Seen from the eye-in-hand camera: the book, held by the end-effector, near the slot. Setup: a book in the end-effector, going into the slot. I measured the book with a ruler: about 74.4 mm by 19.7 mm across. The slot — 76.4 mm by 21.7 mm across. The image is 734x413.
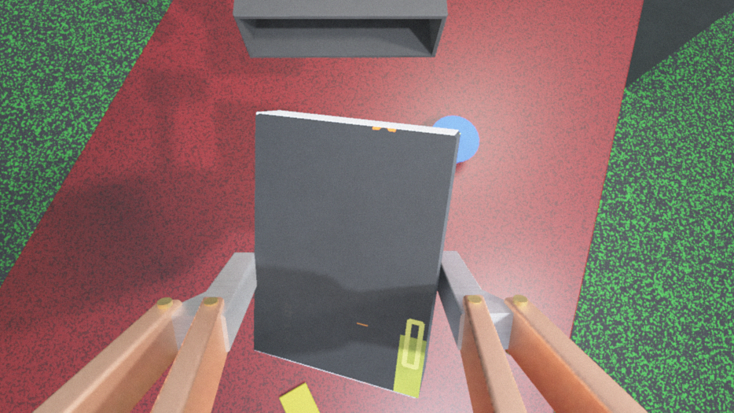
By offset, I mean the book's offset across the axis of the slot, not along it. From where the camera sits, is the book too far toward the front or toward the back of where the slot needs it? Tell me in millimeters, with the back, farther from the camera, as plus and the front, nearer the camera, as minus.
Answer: -1 mm
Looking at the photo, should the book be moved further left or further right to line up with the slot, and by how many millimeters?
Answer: Further left, 6 mm
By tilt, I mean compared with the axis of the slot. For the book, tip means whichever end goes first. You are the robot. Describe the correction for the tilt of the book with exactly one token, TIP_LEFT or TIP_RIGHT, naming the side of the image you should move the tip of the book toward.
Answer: TIP_LEFT
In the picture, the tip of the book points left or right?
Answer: right
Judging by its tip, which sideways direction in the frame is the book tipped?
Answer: Right
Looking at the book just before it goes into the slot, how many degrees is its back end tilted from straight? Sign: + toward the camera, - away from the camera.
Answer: -33°
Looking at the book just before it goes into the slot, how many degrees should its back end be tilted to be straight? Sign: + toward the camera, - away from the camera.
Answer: +33°
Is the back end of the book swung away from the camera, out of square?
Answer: Yes
